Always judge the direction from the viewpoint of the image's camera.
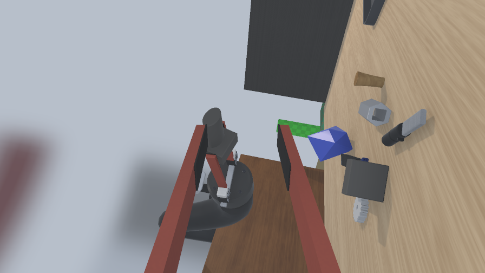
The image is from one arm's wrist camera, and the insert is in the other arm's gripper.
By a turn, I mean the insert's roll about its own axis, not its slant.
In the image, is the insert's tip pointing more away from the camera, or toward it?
toward
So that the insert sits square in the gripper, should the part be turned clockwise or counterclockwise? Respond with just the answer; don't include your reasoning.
counterclockwise
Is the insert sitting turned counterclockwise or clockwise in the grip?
clockwise
